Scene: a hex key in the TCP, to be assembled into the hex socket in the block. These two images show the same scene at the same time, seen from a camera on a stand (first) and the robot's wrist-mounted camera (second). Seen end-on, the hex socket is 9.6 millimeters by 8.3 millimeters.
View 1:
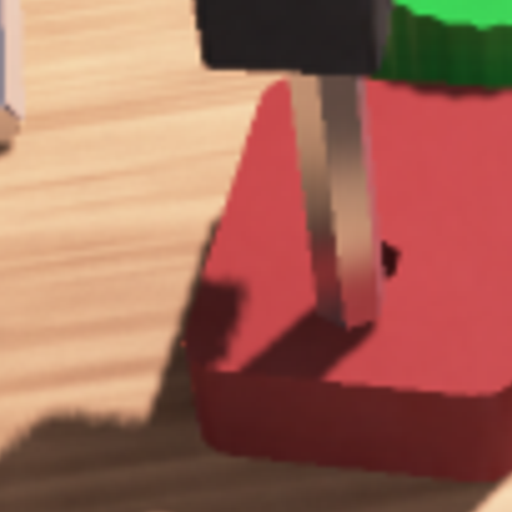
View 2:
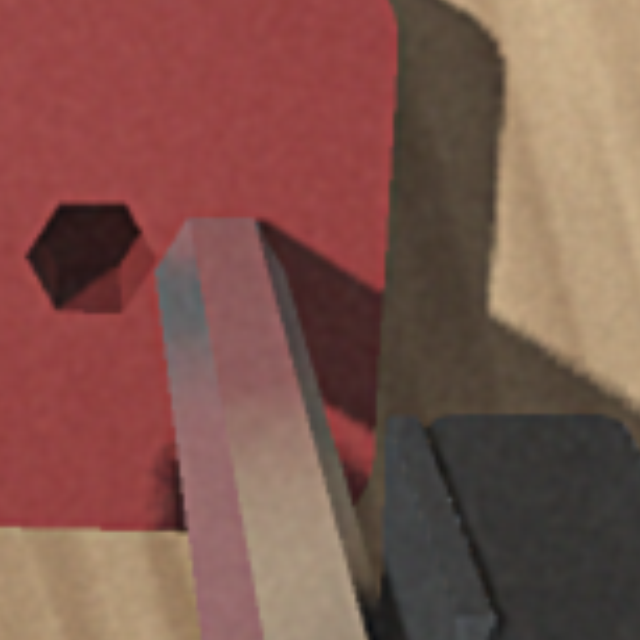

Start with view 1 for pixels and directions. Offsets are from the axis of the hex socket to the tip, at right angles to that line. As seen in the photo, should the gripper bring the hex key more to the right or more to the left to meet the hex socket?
It should bring it more to the right.
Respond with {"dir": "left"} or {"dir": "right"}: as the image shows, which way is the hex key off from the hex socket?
{"dir": "left"}
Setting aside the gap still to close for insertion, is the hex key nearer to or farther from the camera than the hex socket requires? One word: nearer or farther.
nearer
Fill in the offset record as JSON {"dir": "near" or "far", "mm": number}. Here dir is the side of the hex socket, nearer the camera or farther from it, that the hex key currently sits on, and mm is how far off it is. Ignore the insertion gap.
{"dir": "near", "mm": 9}
